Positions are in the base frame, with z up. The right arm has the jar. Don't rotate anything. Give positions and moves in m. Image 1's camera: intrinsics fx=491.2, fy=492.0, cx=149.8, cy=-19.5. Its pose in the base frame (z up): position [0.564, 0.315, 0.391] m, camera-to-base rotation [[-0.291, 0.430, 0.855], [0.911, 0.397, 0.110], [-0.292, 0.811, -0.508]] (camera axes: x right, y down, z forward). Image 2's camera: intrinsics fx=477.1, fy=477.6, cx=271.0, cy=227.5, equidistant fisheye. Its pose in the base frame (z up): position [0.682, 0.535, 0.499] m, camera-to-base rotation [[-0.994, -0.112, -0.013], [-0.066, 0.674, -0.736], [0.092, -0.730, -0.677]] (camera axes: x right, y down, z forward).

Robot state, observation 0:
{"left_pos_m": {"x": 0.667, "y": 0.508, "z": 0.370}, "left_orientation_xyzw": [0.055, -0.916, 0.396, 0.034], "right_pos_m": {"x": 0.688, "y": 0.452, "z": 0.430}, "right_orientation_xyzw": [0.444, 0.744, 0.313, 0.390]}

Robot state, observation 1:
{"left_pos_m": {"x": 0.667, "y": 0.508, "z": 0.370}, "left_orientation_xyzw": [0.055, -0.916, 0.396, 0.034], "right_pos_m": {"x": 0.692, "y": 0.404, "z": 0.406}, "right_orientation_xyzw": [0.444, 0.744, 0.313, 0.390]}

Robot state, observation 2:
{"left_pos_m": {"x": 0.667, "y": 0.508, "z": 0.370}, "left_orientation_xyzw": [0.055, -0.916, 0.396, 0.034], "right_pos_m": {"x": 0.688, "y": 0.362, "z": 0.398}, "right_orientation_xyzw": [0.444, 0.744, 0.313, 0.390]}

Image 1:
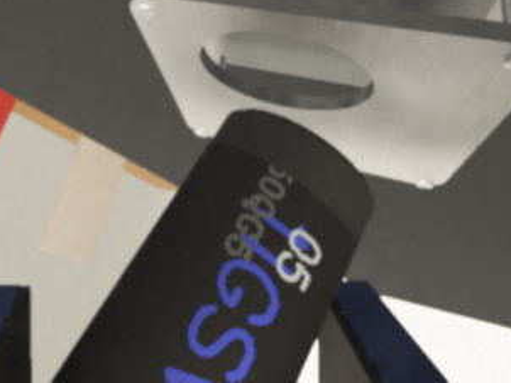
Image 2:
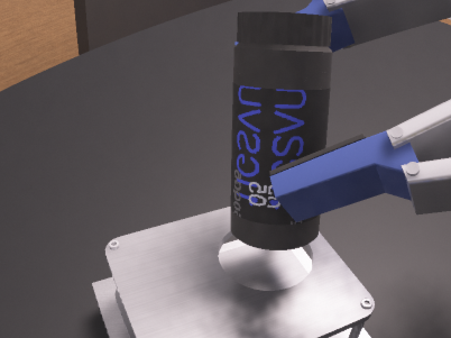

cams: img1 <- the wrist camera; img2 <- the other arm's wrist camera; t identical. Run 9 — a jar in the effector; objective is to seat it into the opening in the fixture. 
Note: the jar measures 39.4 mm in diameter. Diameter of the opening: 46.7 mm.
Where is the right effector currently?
{"x": 0.688, "y": 0.362, "z": 0.398}
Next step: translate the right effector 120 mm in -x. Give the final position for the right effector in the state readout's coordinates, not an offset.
{"x": 0.568, "y": 0.362, "z": 0.398}
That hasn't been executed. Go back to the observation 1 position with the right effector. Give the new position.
{"x": 0.692, "y": 0.404, "z": 0.406}
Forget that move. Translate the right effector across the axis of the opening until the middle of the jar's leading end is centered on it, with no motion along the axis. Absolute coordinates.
{"x": 0.691, "y": 0.355, "z": 0.398}
